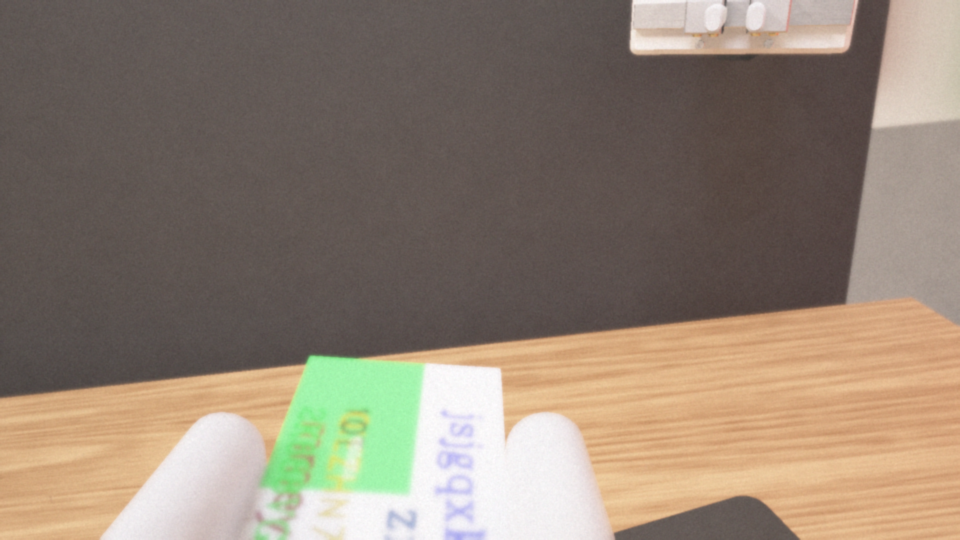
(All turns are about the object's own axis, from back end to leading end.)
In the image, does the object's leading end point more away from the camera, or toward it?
Away

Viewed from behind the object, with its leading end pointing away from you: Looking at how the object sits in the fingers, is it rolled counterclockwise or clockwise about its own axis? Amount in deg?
Clockwise, 4.5°

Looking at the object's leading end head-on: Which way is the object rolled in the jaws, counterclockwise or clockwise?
Counterclockwise

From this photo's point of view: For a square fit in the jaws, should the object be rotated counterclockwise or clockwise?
Counterclockwise
